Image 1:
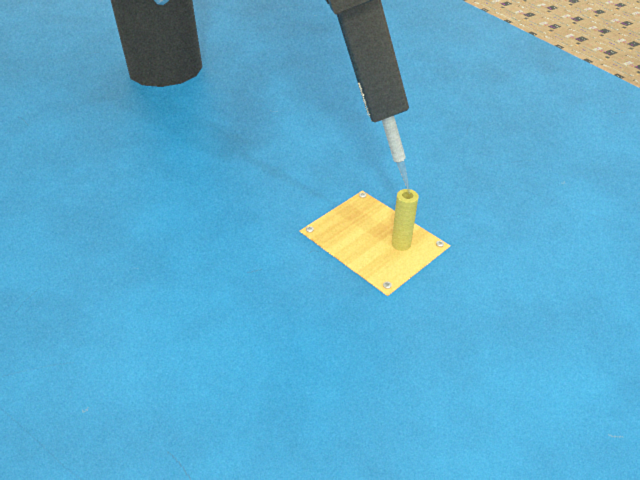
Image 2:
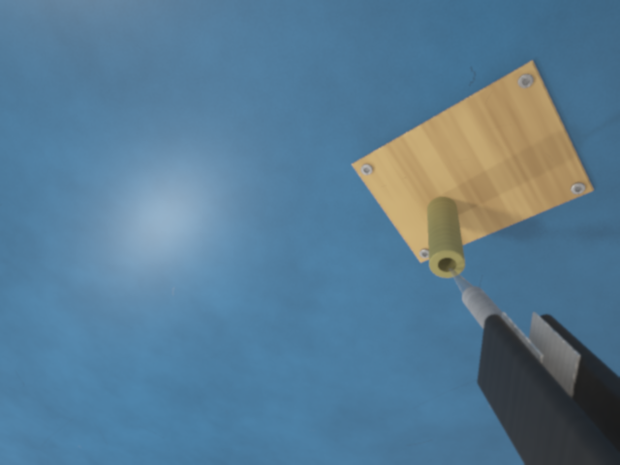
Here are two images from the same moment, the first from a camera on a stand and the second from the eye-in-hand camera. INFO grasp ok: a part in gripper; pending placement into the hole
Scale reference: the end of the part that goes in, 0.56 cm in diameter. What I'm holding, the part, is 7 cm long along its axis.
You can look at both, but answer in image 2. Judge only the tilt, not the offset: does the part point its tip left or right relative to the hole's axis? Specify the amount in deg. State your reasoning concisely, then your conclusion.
Tip at (450, 268)
30 mm back along its center line: (475, 299)
If it were straight, that would be at (455, 319)
The difference has a component of 22.0 px right
At about 2.96 px/mm, that's 22.0 / 2.96 = 7.4 mm
Its back end leans asin(7.4 / 30) = 14° that way, so its tip points left
Answer: Left, 14°
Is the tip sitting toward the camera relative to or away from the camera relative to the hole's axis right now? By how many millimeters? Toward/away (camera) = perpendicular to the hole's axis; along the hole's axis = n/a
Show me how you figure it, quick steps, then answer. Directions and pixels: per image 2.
Image 2: tip at (450, 268), hole at (447, 264)
Image 1: tip at (409, 193), hole at (407, 195)
Let g be the gap along the axis, d the offset away from image 2's camera, and s the offset to the right in image 2
s ≈ 1.2 mm
In image 2 it looks 1.7 mm out along the axis: 0.61 g + 0.79 d = 1.7
In image 1 it looks 1.0 mm across the axis (right is positive): 0.85 d - 0.53 s = 1.0
Solving: g = 0.3 mm, d = 1.9 mm
Answer: Away, 1.9 mm
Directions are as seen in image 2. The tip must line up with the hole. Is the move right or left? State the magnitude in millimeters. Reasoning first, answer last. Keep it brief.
Tip at (450, 268), hole at (447, 264)
Gap along the axis ≈ 0.3 mm
Pushed straight in, it lands at (450, 268)
Its miss has a component of 2.9 px right
Scale that way ≈ 2.52 px/mm
Offset = 2.9 / 2.52 = 1.2 mm
Answer: Left, 1.2 mm
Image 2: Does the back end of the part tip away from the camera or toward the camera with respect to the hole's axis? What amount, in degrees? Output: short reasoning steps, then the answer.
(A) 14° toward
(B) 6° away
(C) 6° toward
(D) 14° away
Tip at (450, 268)
30 mm back along its center line: (475, 299)
If it were straight, that would be at (455, 319)
The difference has a component of 15.5 px toward the camera
At about 2.09 px/mm, that's 15.5 / 2.09 = 7.4 mm
Its back end leans asin(7.4 / 30) = 14° that way, so its tip points away from the camera
Answer: A
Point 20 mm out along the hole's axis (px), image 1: (410, 171)
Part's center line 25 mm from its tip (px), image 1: (400, 161)
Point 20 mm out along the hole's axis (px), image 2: (450, 297)
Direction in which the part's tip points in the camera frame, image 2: [0.00, -0.29, 0.96]
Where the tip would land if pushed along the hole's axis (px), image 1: (409, 193)
